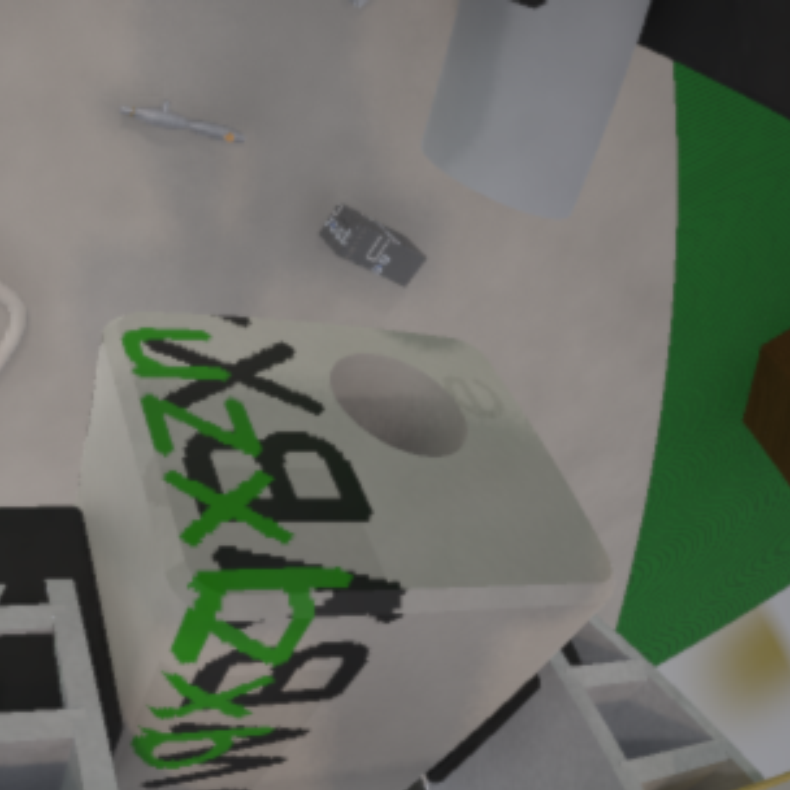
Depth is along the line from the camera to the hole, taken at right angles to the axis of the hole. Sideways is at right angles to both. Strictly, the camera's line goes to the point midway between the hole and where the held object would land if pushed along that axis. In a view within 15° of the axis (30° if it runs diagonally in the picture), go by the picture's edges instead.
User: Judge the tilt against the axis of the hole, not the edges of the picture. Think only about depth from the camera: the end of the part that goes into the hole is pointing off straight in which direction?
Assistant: Away from the camera
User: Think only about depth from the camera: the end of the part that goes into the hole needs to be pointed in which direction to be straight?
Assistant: Toward the camera
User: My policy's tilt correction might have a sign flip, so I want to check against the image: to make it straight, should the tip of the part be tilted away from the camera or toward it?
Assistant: The tip should be tilted toward the camera.
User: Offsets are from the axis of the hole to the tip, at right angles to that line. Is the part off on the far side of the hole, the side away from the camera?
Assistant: Yes
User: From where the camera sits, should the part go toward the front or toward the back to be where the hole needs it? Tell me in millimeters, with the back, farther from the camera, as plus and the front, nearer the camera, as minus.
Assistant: -2 mm
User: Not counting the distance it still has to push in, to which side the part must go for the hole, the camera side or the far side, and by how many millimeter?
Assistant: To the camera side, 2 mm.
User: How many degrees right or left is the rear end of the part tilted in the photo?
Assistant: 2° left.
